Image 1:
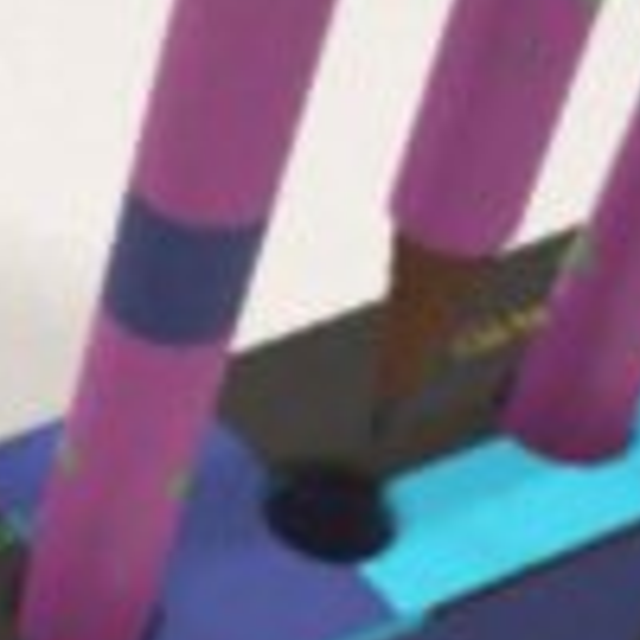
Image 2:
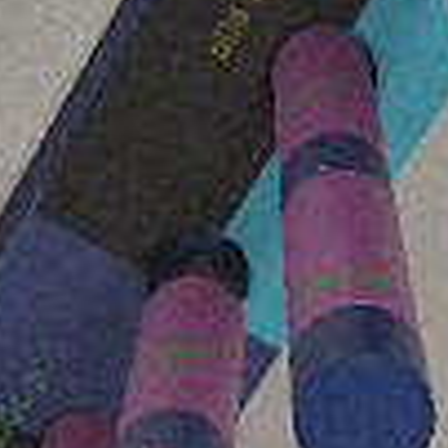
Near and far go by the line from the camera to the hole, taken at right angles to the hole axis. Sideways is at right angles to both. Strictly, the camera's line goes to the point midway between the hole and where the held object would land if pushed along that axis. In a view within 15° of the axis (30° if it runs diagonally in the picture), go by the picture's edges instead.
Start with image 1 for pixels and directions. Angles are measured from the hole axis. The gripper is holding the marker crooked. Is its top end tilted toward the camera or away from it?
away
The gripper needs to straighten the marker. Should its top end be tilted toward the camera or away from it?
toward
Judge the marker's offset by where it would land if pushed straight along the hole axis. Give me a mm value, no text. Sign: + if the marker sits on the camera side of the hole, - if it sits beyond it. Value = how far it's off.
-5
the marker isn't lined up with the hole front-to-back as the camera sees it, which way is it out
back, away from the camera
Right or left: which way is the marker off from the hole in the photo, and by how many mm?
Right, 1 mm
